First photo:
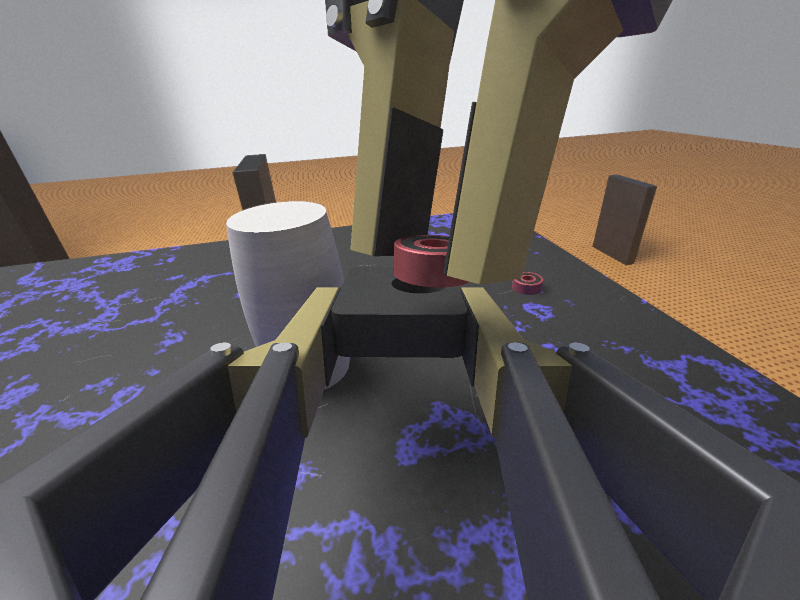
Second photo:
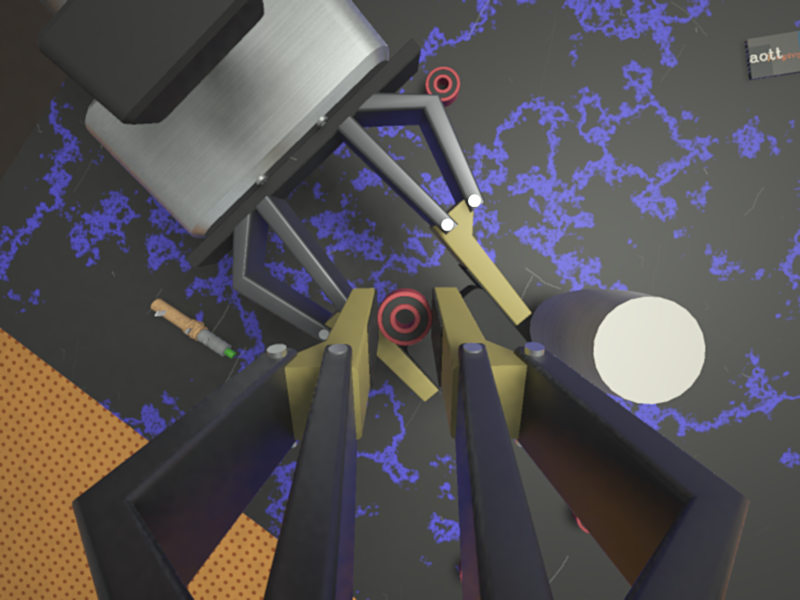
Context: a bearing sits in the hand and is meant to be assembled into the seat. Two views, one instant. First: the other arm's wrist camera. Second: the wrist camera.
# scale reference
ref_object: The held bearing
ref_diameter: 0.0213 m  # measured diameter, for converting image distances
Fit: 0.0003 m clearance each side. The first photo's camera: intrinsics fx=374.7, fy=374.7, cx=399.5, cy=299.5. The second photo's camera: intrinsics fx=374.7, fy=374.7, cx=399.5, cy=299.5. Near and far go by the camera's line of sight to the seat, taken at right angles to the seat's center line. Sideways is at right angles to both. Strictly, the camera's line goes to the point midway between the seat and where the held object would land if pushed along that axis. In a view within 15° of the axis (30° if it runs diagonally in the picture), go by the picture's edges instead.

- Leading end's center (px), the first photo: [433, 273]
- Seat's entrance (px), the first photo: [419, 283]
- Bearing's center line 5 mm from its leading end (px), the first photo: [434, 255]
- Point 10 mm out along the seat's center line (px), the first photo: [419, 258]
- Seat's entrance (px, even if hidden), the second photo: [468, 372]
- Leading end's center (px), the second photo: [404, 314]
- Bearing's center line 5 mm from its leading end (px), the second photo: [404, 317]
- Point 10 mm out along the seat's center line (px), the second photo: [472, 380]
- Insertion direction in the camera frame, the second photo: [0.00, -0.16, 0.99]
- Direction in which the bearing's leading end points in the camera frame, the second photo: [0.01, -0.18, 0.98]
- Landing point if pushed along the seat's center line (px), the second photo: [404, 306]
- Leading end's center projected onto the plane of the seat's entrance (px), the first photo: [431, 335]

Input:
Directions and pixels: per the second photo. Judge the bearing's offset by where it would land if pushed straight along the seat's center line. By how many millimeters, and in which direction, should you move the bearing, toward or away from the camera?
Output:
40.1 mm away from the camera

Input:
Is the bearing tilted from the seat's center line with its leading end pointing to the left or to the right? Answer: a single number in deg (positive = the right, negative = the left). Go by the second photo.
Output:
1

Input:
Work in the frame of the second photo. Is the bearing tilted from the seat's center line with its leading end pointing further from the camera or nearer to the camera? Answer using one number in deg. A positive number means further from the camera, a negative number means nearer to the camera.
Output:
-1

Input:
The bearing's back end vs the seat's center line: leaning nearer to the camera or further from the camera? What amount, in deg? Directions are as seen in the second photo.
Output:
1° further

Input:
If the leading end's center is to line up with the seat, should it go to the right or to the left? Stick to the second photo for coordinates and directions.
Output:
Right

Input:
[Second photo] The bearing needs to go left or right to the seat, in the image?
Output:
Right
